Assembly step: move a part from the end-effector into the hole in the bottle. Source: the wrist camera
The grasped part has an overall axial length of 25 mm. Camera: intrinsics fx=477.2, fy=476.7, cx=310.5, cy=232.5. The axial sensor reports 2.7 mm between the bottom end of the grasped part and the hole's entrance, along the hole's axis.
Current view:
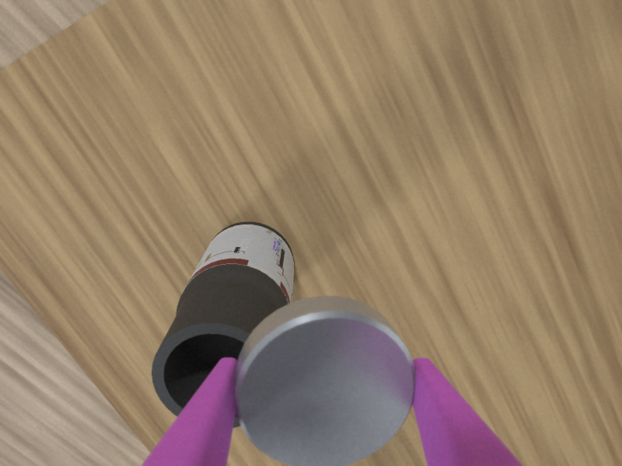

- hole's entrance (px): (215, 378)
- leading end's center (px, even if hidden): (312, 337)
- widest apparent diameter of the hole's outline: 103 px
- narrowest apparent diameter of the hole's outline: 85 px
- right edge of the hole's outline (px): (265, 385)
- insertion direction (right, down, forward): [0.00, -0.33, 0.94]
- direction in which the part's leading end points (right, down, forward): [-0.13, -0.29, 0.95]
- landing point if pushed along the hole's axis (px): (312, 332)
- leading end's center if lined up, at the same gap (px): (213, 384)
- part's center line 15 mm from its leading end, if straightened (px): (313, 374)

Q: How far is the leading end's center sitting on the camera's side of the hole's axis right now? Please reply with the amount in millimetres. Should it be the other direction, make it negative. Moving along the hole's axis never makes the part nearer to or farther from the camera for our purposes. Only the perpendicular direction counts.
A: 18

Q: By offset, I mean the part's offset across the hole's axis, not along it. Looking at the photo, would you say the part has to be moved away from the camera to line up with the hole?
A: Yes

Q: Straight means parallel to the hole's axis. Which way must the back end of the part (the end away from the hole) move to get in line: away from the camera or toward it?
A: Away from the camera

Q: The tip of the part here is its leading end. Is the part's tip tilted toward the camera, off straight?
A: No.

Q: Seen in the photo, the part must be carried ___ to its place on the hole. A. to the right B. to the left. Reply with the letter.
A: B

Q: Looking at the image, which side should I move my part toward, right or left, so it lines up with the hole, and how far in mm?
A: Left, 23 mm

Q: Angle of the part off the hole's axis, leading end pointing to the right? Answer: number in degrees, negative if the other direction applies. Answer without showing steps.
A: -7

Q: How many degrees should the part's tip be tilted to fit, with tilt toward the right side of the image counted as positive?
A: 7°
